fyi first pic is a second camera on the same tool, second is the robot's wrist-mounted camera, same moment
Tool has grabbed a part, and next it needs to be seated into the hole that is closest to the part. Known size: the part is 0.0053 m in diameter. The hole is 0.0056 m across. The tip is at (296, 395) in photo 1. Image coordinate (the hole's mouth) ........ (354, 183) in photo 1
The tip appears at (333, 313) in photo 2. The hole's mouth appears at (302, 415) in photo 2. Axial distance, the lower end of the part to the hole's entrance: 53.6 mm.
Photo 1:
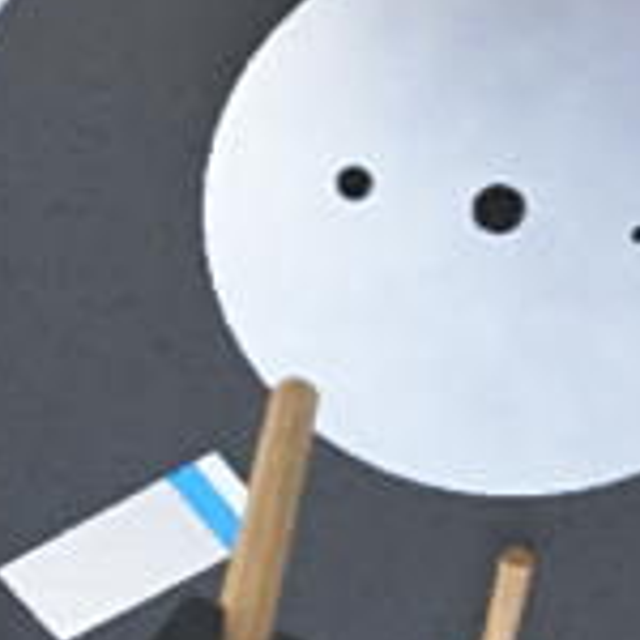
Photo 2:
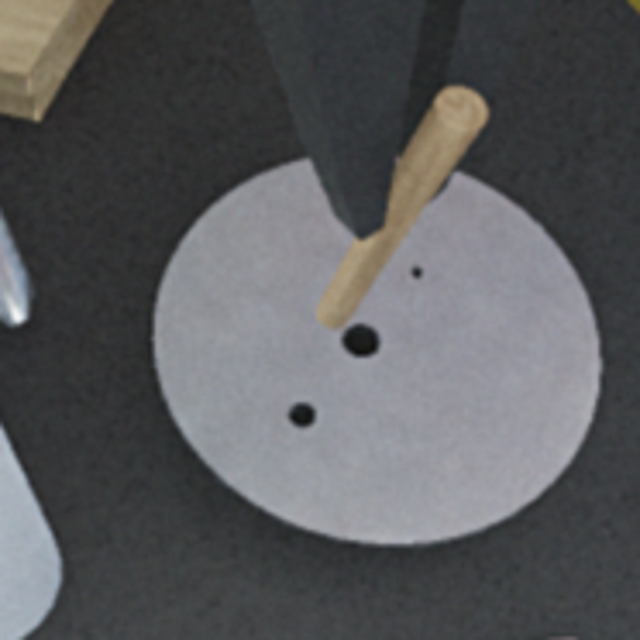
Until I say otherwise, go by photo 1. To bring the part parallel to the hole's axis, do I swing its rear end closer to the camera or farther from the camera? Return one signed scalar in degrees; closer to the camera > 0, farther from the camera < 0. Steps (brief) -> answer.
If it were straight, the part would be seen about 31° from end-on
It's seen about 39° from end-on
Its rear end leans 39 - 31 = 8° farther from the camera, so its tip points closer to the camera
Final answer: 8

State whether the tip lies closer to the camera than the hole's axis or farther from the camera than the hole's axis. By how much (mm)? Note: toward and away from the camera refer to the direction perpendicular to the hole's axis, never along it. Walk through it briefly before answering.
Photo 1: tip at (296, 395), hole at (354, 183)
Photo 2: tip at (333, 313), hole at (302, 415)
Let g be the gap along the axis, d the offset away from photo 1's camera, and s the offset to the right in photo 1
s ≈ -3.5 mm
In photo 1 it looks 24.0 mm out along the axis: 0.41 g + 0.91 d + 0.02 s = 24.0
In photo 2 it looks 16.4 mm out along the axis: 0.38 g - 0.33 d + 0.87 s = 16.4
Solving: g = 53.3 mm, d = 2.4 mm
Final answer: 2.4 mm farther
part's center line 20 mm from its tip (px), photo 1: (268, 516)
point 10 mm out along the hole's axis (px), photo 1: (350, 213)
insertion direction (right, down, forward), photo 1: [0.05, -0.37, 0.93]
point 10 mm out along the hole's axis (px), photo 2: (306, 395)
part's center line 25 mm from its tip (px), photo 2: (371, 251)
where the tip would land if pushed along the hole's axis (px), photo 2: (304, 435)
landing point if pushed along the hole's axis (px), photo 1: (327, 196)
